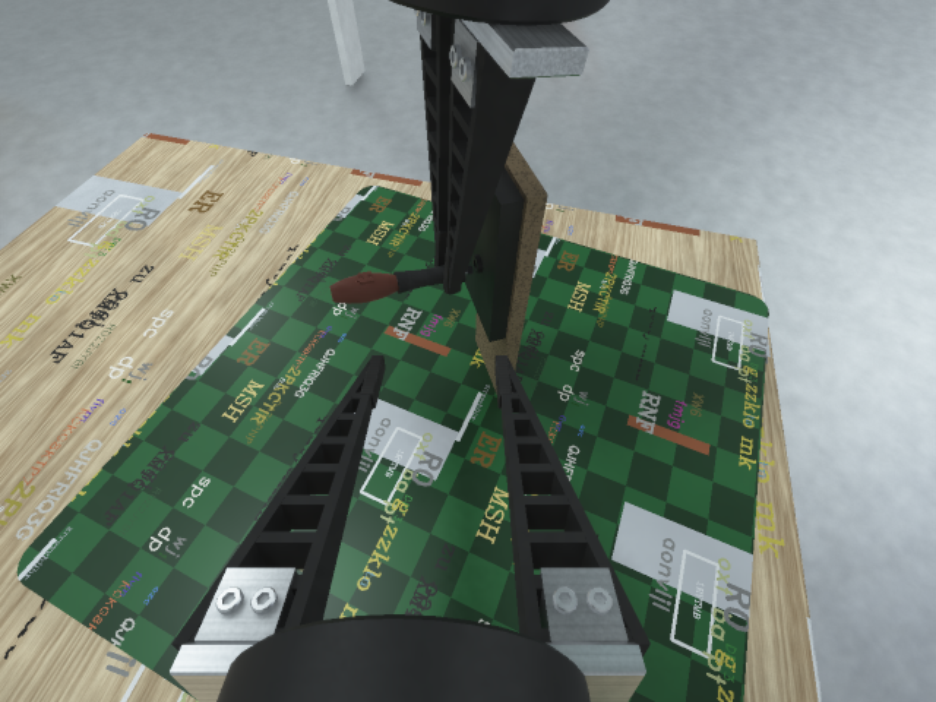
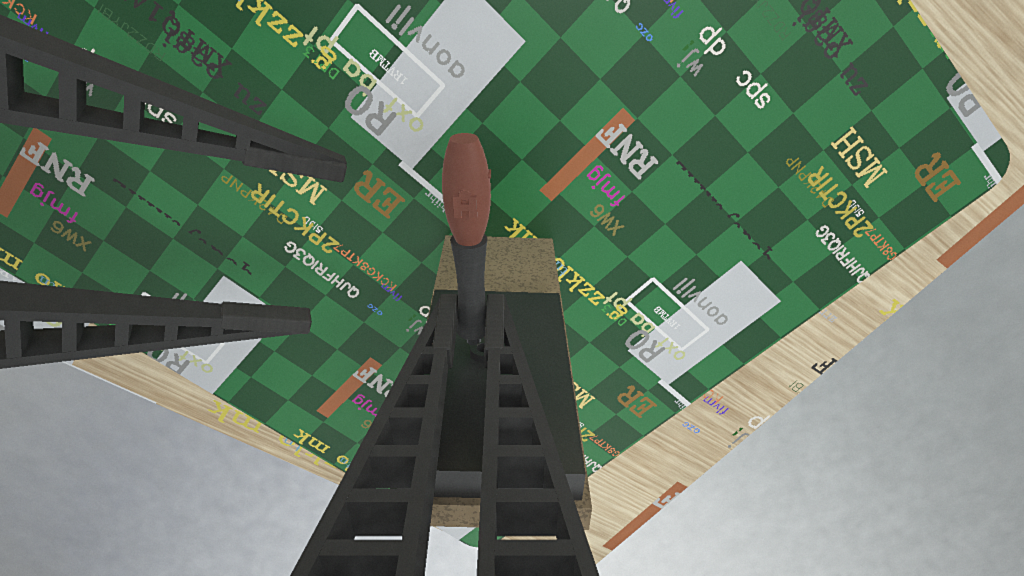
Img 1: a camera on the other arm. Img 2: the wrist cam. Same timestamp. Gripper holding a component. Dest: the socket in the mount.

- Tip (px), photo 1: (471, 269)
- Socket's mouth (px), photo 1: (475, 264)
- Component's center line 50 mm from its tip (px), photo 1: (372, 286)
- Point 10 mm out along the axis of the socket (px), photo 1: (456, 268)
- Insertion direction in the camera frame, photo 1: [0.95, -0.24, 0.17]
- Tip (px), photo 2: (473, 340)
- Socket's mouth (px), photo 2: (484, 347)
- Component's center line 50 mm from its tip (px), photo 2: (467, 203)
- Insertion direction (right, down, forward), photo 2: [-0.04, 0.87, 0.49]
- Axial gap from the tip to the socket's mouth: 2.9 mm
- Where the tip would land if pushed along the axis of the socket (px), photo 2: (473, 348)
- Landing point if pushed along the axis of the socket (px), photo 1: (477, 268)

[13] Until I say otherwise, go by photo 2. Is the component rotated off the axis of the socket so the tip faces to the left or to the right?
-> Right

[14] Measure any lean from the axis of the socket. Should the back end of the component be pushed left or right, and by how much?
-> Right, 2°

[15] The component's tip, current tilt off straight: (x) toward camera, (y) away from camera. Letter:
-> y

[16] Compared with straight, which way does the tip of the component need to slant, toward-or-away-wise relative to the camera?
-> Toward the camera

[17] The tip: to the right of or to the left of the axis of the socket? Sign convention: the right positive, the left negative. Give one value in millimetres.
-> -3.5

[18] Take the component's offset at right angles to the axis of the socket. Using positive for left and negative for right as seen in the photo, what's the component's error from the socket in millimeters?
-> +3.5 mm

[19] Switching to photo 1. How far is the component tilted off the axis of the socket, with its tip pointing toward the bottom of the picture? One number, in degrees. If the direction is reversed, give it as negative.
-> +2

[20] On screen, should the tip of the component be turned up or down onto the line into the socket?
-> up

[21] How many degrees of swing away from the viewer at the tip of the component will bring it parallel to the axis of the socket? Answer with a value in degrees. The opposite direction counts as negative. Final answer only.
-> -6

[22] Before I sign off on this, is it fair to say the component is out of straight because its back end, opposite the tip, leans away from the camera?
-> No
